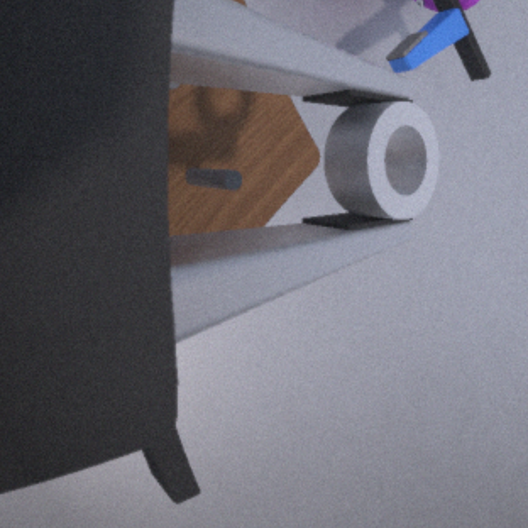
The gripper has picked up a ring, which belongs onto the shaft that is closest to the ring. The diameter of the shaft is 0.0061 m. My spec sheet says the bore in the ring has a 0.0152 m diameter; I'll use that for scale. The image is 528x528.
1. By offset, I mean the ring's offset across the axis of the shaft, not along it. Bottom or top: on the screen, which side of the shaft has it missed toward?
top

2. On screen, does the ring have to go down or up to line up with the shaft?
Down

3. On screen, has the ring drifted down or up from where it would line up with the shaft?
Up

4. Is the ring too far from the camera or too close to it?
Too far from the camera, by 8.0 mm.

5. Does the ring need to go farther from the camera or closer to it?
Closer to the camera, by 8.0 mm.
